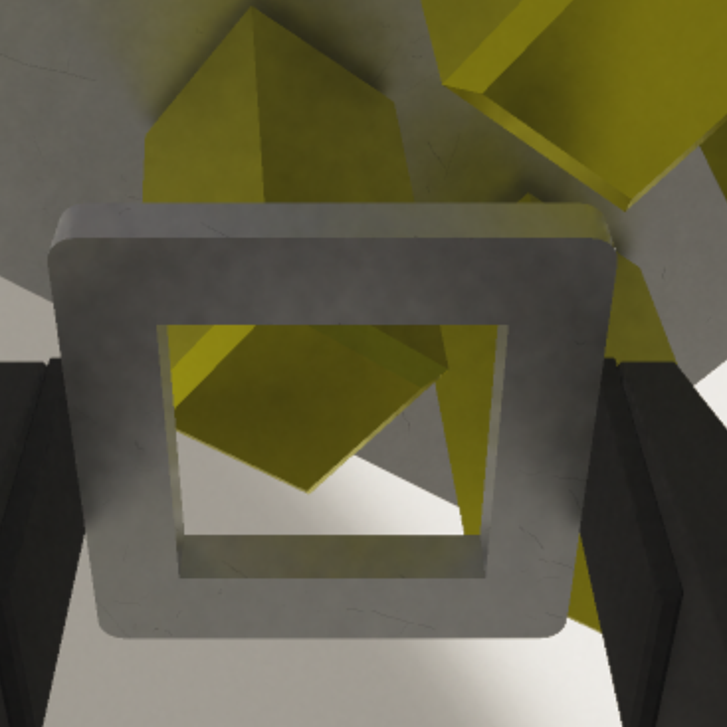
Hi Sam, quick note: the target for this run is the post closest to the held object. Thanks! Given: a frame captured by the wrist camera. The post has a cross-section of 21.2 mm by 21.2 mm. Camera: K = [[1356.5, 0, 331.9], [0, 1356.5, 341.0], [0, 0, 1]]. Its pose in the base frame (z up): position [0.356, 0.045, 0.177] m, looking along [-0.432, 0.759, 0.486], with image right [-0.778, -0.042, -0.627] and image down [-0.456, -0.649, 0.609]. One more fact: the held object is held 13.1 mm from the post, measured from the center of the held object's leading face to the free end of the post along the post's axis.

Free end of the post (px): (291,405)
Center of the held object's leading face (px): (332,418)
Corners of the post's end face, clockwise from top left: (274,306), (421,388), (307,491), (161,421)
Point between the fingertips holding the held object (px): (332,431)
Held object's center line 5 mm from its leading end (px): (332,458)
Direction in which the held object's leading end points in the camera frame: [0.00, -0.57, 0.82]
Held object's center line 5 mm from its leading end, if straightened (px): (337,464)
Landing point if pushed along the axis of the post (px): (320,311)

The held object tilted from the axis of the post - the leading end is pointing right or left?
Right

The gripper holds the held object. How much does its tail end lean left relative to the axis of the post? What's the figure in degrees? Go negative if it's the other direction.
4

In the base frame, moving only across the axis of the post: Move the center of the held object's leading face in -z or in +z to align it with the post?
+z

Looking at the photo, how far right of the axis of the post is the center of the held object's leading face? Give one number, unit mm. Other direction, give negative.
3.4

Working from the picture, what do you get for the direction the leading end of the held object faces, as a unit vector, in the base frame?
[-0.09, 0.99, 0.05]

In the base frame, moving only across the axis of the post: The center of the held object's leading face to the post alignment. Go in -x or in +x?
-x

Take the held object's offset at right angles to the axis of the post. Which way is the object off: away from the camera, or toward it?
toward

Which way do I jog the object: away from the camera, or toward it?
away

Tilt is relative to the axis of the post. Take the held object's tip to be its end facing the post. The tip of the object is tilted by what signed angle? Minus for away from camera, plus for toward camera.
-7°

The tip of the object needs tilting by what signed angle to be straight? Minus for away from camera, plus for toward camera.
+7°
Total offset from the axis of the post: 11.6 mm
